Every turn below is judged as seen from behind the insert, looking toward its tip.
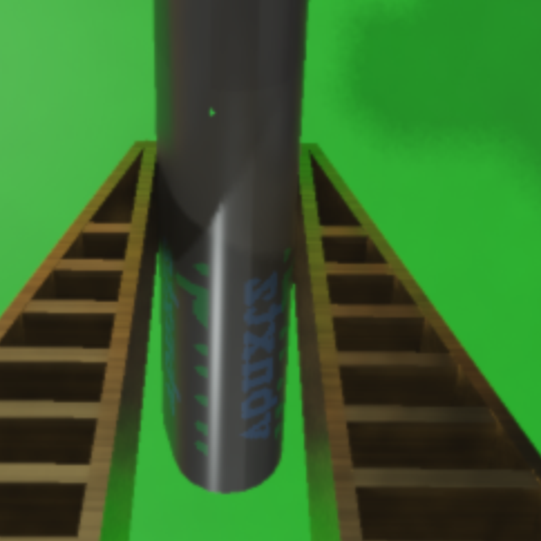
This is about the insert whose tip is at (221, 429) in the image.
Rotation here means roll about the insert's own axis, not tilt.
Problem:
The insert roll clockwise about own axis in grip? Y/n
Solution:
No
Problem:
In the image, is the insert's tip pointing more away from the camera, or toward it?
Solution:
Away
